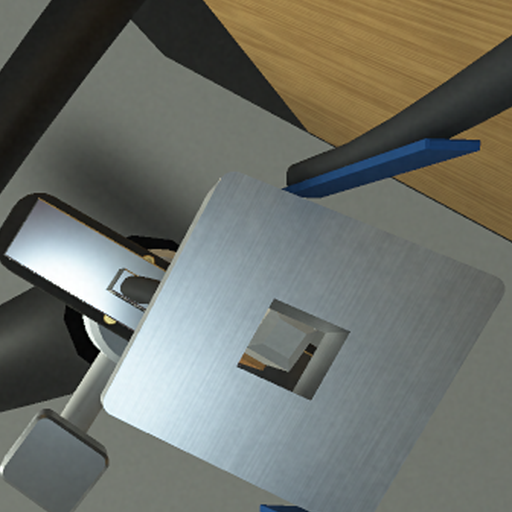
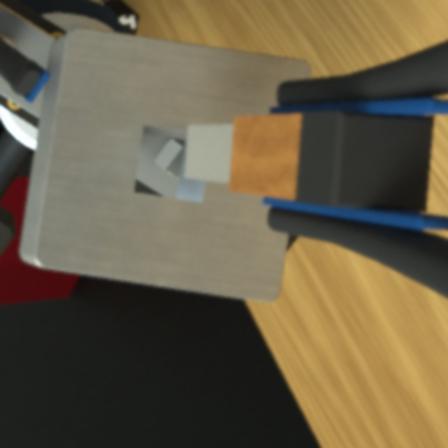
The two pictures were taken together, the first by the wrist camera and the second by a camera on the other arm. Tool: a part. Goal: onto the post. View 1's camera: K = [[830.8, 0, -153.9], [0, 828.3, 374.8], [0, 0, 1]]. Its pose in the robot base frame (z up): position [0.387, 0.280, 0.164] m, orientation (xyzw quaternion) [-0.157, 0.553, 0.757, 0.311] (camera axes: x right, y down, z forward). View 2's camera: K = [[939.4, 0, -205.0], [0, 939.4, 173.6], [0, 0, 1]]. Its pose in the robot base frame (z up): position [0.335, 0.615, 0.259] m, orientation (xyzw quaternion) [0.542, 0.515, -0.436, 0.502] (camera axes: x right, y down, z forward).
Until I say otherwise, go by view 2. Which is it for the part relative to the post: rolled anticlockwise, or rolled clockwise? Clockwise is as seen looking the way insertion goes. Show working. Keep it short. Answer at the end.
Across its leading end, its midline runs from (155, 285) to (190, 42)
Matched to the post, that would run from (167, 286) to (178, 41)
So it's rolled about 6° anticlockwise
Answer: anticlockwise

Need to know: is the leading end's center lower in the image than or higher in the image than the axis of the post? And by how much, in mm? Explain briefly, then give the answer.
Leading end at (173, 163), post at (208, 152)
Gap along the axis ≈ 7.2 mm
Pushed straight on, it lands at (188, 165)
Its miss has a component of 13.8 px toward the bottom of the picture
Scale that way ≈ 5.51 px/mm
Offset = 13.8 / 5.51 = 2.5 mm
Answer: 2.5 mm lower

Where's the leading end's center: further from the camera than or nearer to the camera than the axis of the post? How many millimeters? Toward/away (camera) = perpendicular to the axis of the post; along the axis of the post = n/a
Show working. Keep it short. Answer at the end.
View 2: leading end at (173, 163), post at (208, 152)
View 1: leading end at (273, 349), post at (284, 338)
Let g be the gap along the axis, d the offset away from view 2's camera, and s the offset downward in view 2
s ≈ 2.5 mm
In view 2 it looks 5.9 mm out along the axis: 0.39 g - 0.92 d + 0.02 s = 5.9
In view 1 it looks 2.3 mm across the axis (down is positive): -0.94 d - 0.33 s = 2.3
Solving: g = 7.2 mm, d = -3.3 mm
Answer: 3.3 mm nearer

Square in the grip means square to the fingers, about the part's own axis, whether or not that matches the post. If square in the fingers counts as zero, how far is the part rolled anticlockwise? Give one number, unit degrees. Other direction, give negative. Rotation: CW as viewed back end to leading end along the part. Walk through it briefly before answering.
Across its leading end, its midline runs from (155, 285) to (190, 42)
Square in the fingers, that would run from (107, 267) to (238, 60)
So it's rolled about 24° clockwise
Answer: -24
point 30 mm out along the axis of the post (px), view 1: (340, 349)
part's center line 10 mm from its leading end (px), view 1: (286, 349)
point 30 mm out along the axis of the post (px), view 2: (147, 149)
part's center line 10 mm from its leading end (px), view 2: (154, 165)
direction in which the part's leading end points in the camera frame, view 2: [-0.04, -0.03, -1.00]
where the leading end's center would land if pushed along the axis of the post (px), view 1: (262, 346)
